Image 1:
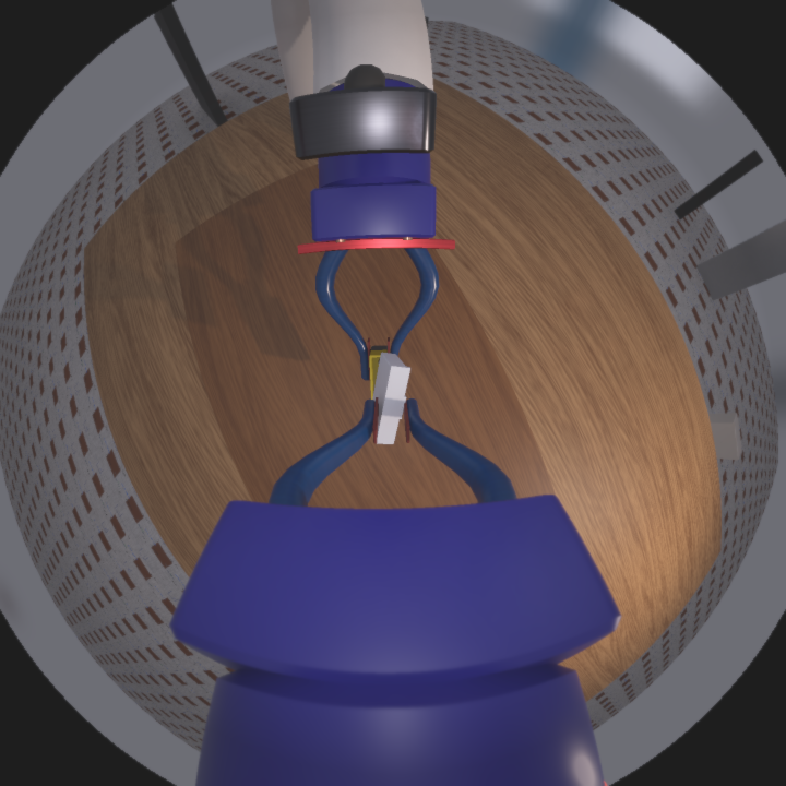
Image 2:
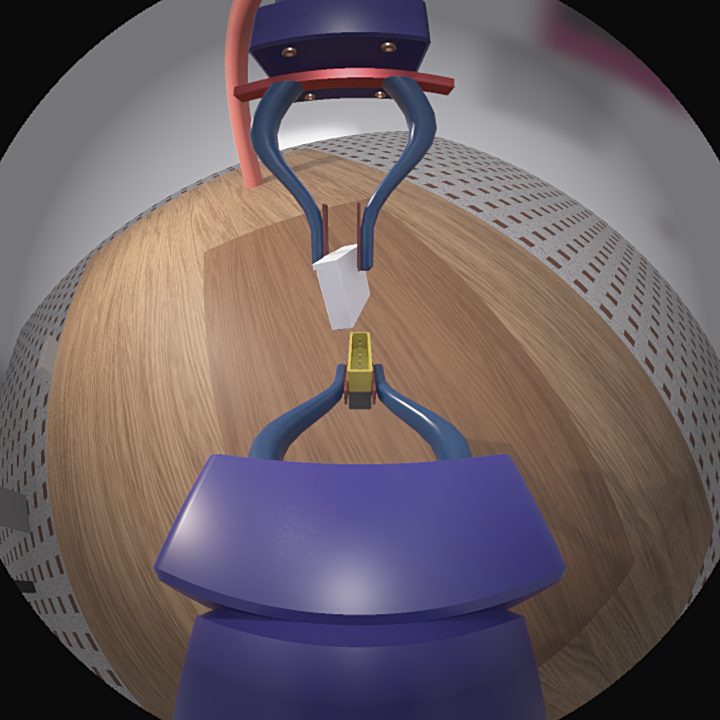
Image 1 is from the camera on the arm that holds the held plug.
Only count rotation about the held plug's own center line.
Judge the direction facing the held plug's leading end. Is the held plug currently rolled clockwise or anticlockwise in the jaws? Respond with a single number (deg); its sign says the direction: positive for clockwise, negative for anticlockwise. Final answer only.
-12
